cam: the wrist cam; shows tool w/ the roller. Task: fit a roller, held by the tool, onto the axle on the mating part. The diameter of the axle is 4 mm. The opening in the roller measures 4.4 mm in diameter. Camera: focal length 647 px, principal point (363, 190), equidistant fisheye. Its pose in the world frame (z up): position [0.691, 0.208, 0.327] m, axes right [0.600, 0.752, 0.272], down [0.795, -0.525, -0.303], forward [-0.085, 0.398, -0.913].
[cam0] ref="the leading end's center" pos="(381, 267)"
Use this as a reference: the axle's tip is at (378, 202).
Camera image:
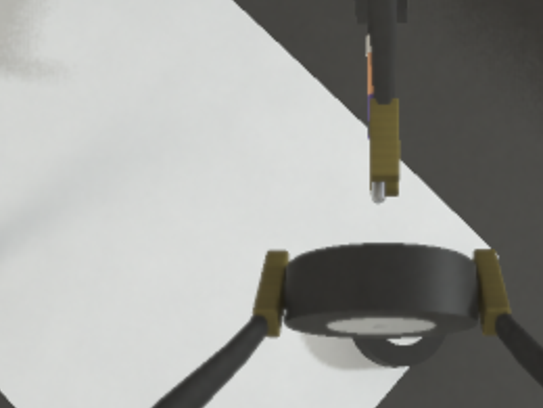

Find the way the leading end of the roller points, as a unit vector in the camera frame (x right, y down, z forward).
[0.00, -0.94, 0.35]

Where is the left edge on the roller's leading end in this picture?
(287, 267)

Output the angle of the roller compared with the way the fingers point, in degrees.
40°

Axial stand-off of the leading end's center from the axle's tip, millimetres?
24.5 mm

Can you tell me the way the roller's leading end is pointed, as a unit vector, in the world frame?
[-0.77, 0.63, -0.03]

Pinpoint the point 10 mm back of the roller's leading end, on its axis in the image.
(381, 305)

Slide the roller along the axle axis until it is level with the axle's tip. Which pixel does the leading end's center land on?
(380, 180)

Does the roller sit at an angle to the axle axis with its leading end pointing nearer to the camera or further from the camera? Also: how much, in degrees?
0°

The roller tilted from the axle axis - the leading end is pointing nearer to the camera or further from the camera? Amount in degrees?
0°

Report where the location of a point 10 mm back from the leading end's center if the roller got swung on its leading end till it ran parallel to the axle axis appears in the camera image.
(381, 305)

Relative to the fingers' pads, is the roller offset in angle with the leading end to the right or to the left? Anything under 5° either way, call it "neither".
neither

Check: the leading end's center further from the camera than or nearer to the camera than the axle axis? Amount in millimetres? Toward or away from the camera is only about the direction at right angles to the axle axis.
nearer, 18.0 mm
